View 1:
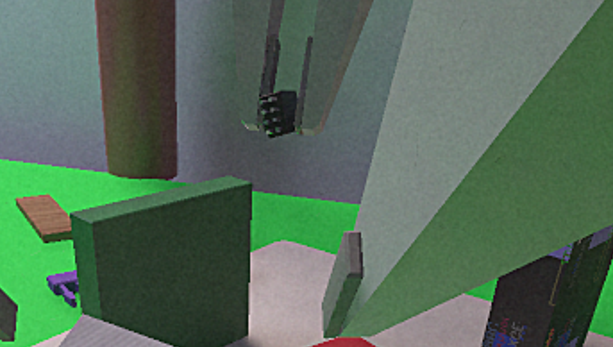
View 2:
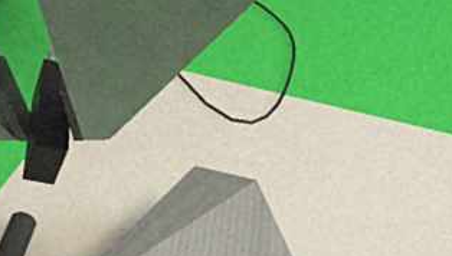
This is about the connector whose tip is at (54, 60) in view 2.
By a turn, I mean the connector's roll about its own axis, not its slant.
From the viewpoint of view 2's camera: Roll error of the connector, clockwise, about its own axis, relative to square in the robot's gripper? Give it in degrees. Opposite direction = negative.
19
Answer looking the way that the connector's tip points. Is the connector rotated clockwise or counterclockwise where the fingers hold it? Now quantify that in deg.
clockwise, 19 degrees
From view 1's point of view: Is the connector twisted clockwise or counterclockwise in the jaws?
counterclockwise
